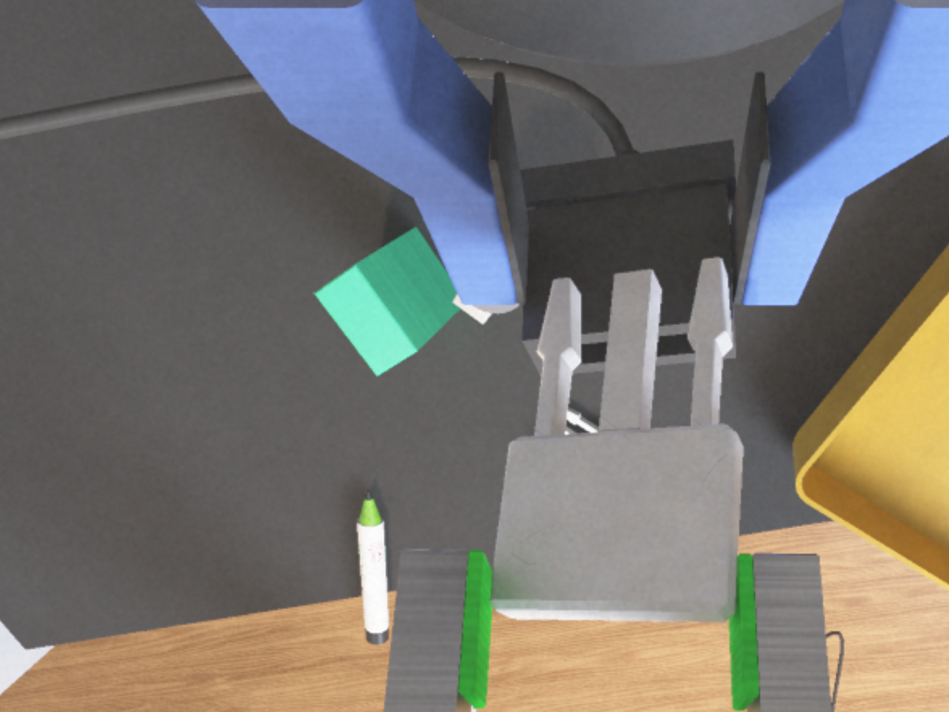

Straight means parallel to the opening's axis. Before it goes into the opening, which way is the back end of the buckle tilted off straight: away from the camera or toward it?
The back end is tilted 2° away from the camera.
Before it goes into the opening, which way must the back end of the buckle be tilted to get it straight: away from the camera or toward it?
The back end must be tilted 2° toward the camera.
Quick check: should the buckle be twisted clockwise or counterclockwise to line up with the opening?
clockwise
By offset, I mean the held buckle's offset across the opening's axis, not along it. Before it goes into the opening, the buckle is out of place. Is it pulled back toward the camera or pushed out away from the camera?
Pulled back
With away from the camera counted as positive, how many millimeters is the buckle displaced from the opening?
-19.6 mm
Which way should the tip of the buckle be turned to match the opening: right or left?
Left
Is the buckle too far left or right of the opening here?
right
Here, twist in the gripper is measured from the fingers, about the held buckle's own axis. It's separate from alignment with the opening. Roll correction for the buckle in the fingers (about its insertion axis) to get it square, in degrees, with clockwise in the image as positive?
20°
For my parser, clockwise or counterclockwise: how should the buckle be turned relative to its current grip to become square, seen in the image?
clockwise
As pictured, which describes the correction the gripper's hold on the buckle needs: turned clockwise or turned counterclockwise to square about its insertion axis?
It needs to be turned clockwise.
